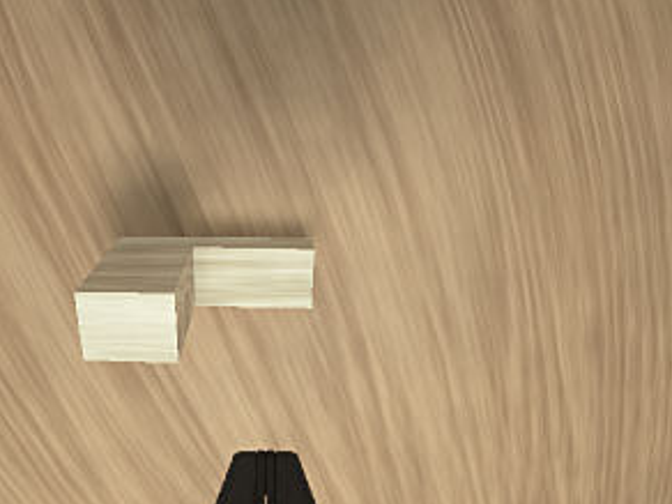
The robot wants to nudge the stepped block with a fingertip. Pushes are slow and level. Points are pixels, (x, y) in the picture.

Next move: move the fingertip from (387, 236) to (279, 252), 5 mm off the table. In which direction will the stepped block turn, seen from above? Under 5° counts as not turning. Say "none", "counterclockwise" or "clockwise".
none
